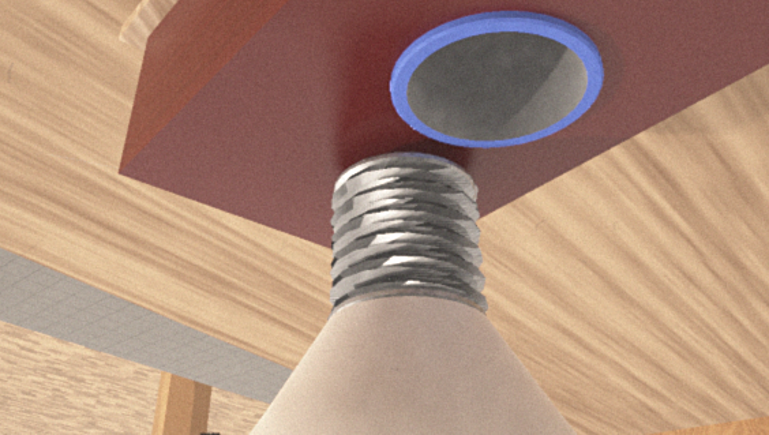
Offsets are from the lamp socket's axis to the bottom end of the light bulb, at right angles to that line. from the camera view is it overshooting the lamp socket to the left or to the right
to the left

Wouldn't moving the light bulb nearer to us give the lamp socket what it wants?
Yes

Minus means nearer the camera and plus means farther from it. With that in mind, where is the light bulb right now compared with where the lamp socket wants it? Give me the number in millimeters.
+25.4 mm
